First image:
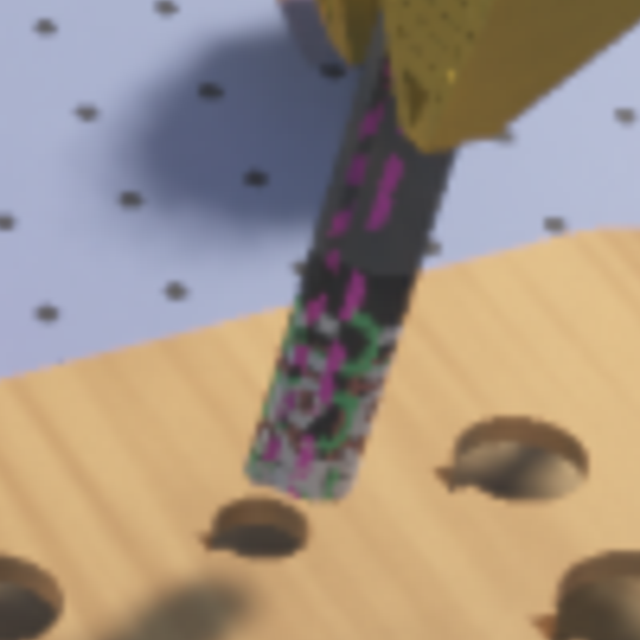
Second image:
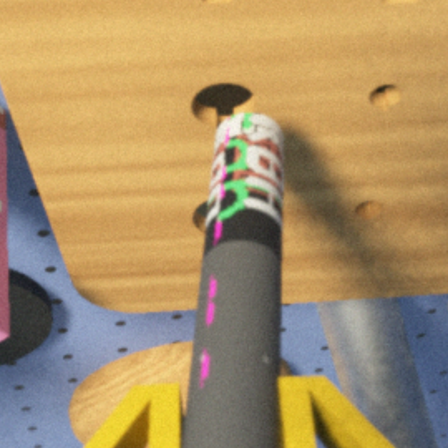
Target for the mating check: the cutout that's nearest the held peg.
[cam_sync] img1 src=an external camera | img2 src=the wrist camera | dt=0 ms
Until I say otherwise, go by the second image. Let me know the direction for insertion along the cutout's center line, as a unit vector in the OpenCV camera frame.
[-0.05, -0.80, 0.60]

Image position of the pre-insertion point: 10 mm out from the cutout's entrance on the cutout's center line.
(227, 163)

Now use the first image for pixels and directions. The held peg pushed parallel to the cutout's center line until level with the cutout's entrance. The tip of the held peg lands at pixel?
(296, 543)

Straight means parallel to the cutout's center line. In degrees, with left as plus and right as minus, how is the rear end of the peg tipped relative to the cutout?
-8.7°

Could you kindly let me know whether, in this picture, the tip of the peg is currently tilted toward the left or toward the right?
The tip is tilted toward the left.

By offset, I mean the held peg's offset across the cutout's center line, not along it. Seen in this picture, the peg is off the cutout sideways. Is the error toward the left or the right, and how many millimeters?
Toward the right, 3 mm

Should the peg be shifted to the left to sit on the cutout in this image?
Yes

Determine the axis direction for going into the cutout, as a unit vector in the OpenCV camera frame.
[0.03, 0.73, 0.69]

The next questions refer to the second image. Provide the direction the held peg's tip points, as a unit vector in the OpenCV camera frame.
[0.05, -0.64, 0.77]

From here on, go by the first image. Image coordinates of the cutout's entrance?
(261, 528)

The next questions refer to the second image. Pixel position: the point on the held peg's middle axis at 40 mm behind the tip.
(233, 398)

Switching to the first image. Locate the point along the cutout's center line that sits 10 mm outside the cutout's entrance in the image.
(271, 444)

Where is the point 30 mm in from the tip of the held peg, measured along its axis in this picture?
(395, 182)

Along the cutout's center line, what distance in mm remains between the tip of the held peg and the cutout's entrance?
8 mm

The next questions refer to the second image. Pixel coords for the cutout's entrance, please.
(224, 105)

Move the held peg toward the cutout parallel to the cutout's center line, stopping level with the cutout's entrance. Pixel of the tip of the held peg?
(246, 94)

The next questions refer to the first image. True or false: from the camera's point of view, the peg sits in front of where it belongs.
True

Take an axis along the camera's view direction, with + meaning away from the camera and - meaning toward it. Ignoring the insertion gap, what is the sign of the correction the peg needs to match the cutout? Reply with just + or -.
+

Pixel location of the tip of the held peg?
(304, 476)

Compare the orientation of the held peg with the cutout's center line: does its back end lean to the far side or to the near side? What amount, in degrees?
far side, 11.5°

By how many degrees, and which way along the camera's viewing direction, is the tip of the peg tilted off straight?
11.5° toward the camera

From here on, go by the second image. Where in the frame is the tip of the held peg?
(249, 140)
